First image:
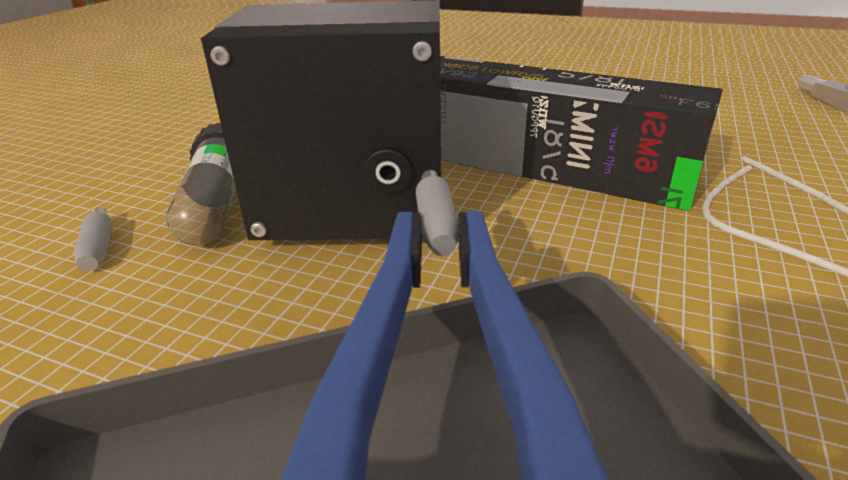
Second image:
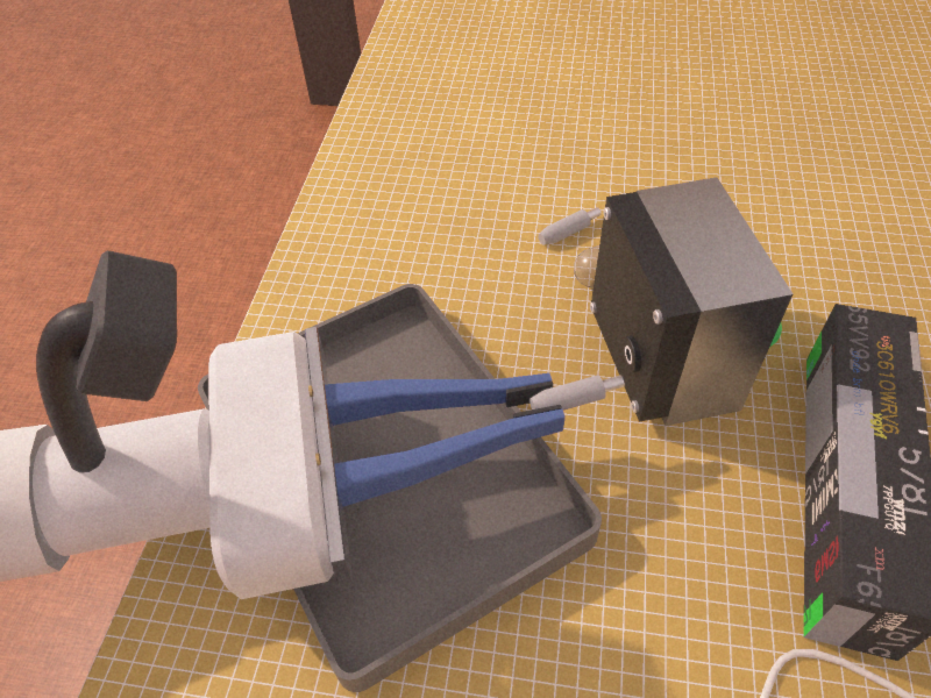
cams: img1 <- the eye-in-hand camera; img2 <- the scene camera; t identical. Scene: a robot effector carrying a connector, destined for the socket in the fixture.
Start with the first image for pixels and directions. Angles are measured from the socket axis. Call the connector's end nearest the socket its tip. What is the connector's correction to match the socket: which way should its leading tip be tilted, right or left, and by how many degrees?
Right, 5 degrees

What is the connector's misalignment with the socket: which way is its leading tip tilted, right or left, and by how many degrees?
Left, 5 degrees

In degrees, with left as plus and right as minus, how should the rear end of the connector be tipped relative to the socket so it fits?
+5°

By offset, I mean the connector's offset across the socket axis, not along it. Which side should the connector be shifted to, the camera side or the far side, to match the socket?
The far side, 4.2 mm.

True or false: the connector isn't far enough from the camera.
True

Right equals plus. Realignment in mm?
-14.7 mm

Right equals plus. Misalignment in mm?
14.7 mm

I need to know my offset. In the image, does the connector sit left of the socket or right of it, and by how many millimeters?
Right of it, 14.7 mm
